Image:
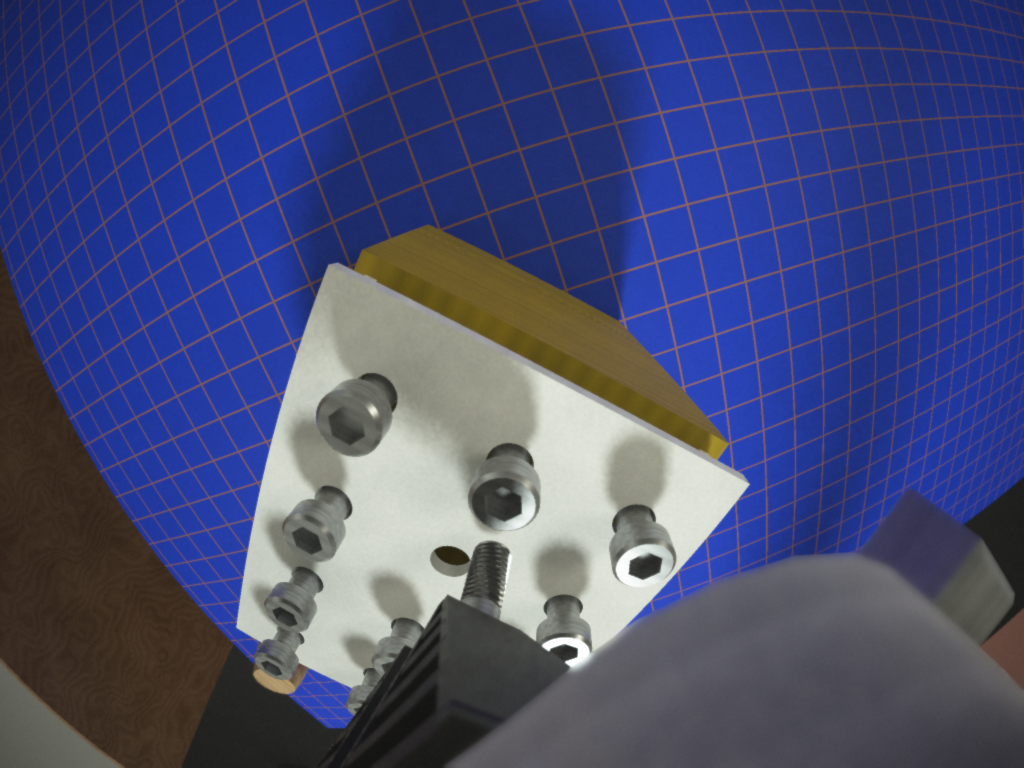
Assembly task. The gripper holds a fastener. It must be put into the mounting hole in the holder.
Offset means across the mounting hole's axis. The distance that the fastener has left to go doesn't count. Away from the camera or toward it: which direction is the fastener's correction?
Away from the camera.
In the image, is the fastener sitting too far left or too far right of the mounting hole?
Right
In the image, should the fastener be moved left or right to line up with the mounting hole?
Left
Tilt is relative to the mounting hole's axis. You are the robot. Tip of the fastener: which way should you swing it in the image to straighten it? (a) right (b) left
b
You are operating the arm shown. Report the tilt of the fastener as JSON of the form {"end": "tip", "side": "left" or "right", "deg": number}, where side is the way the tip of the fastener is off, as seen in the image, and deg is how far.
{"end": "tip", "side": "right", "deg": 2}
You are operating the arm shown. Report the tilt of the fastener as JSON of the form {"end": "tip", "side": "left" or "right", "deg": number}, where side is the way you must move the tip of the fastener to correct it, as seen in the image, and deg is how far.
{"end": "tip", "side": "left", "deg": 2}
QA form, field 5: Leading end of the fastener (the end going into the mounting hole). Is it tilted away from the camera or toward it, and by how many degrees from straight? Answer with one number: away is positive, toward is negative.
-6°
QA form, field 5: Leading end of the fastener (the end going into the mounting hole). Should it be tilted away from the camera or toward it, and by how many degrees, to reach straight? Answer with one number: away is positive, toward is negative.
6°
